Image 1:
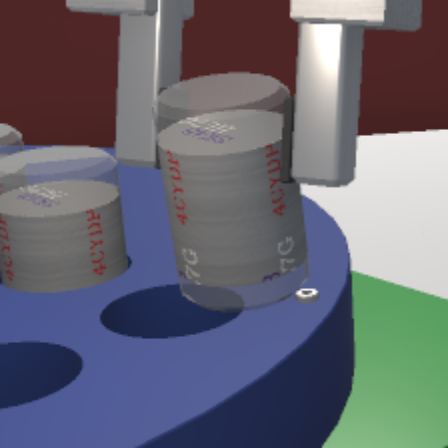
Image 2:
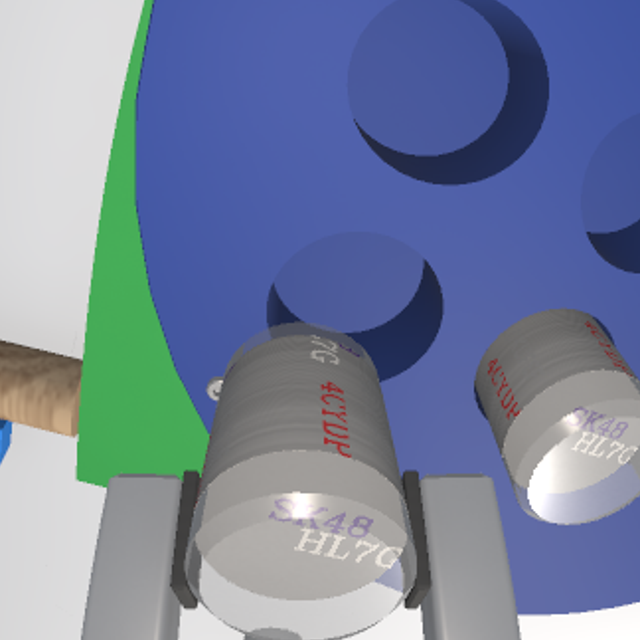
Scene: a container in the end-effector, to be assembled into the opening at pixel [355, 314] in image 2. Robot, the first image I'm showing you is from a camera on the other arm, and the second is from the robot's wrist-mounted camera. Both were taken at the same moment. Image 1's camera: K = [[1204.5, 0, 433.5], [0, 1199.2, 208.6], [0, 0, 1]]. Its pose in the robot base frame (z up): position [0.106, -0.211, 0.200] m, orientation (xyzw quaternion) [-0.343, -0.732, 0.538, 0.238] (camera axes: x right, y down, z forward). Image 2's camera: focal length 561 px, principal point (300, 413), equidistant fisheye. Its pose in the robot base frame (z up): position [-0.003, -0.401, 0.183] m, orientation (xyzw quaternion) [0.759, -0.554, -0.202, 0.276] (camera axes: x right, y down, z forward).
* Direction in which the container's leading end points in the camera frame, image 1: [0.06, 0.92, 0.39]
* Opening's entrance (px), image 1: (173, 309)
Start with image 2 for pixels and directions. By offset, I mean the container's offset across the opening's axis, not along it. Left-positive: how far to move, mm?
-11.3 mm
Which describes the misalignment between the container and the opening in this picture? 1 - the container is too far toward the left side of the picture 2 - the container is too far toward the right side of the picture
1
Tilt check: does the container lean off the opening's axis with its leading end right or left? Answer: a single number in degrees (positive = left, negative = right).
0.5
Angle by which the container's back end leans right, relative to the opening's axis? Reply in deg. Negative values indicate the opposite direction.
0.5
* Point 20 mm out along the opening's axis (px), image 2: (366, 380)
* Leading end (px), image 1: (246, 285)
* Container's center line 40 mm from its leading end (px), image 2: (300, 540)
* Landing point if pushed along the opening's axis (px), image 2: (300, 384)
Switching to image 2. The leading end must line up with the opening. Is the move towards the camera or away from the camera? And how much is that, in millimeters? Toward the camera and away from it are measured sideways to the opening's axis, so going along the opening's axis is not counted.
Towards, 15.0 mm
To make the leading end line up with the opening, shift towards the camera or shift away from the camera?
Towards
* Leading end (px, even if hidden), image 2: (300, 388)
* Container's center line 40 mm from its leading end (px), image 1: (224, 127)
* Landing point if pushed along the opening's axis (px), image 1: (246, 291)
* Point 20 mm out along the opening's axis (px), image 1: (165, 227)
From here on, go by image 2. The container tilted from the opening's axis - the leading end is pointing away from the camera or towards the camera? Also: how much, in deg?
Away, 5.7°
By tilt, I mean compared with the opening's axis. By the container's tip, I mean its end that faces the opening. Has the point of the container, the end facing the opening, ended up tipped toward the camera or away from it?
Away from it
